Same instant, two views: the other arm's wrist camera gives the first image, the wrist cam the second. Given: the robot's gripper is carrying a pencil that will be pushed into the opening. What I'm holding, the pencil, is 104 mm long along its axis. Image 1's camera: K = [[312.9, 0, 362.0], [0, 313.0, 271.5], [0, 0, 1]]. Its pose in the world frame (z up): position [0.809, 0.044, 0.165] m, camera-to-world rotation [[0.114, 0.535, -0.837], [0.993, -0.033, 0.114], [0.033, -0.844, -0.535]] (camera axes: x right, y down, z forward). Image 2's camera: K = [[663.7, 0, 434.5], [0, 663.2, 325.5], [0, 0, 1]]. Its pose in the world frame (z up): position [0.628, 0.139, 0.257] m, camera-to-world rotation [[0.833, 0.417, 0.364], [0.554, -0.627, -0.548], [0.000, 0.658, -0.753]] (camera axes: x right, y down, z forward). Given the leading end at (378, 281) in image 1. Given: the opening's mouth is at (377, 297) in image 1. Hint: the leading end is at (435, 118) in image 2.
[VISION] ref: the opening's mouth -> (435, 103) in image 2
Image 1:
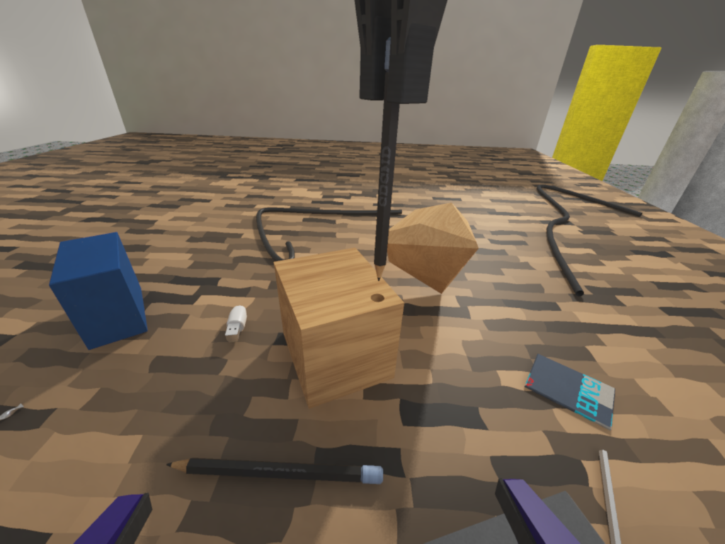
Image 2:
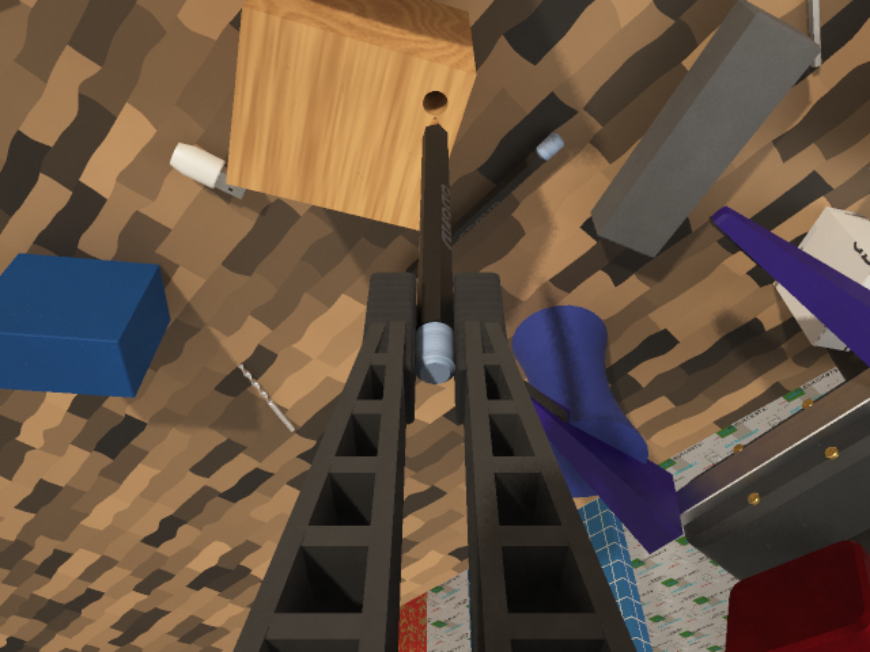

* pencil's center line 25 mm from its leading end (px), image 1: (381, 238)
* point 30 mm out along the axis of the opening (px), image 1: (381, 249)
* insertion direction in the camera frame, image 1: [-0.03, 0.84, 0.53]
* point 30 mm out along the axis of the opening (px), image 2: (435, 148)
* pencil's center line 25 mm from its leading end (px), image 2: (435, 158)
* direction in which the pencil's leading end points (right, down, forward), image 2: [0.00, -0.66, 0.75]
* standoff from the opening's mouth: 11.0 mm
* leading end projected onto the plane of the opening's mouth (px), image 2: (435, 102)
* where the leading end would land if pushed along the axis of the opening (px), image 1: (377, 297)
